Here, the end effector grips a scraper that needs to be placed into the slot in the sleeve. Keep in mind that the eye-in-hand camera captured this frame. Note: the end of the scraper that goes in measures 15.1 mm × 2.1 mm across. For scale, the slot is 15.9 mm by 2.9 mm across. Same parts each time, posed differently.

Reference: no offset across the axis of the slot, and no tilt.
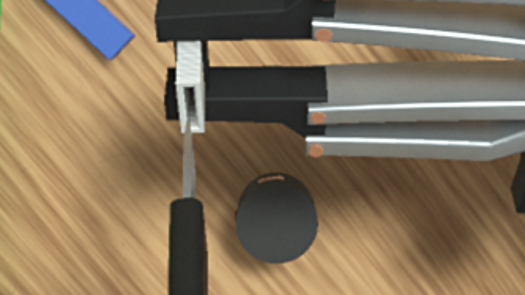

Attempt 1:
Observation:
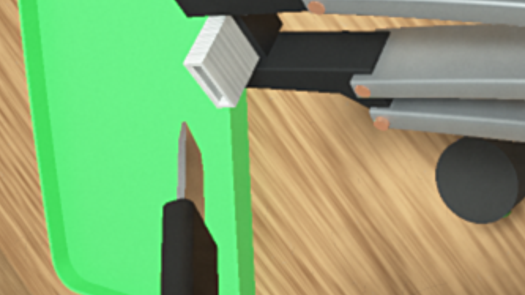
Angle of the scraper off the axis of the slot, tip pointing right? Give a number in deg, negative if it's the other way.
-18
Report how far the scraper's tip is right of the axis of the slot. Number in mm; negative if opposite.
1.9
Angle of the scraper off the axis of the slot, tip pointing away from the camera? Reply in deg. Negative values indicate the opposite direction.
20
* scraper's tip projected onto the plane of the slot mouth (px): (214, 91)
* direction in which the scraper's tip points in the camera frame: [-0.06, -0.85, 0.53]

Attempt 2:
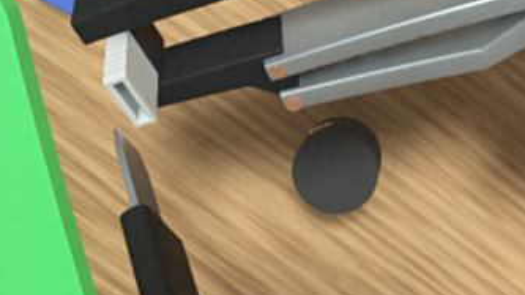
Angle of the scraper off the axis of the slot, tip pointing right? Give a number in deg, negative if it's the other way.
-13
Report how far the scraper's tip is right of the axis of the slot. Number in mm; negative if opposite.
-0.7
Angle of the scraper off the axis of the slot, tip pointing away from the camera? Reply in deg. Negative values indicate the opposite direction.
3
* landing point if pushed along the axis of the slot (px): (127, 117)
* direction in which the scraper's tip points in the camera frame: [-0.31, -0.83, 0.47]

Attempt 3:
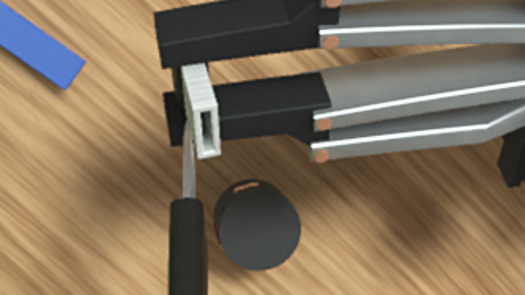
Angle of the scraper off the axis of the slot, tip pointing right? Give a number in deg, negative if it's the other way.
11
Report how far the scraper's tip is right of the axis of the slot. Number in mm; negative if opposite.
-4.9
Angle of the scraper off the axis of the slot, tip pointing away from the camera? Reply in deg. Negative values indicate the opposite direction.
2
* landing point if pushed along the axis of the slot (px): (188, 132)
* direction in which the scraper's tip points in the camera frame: [-0.06, -0.85, 0.53]
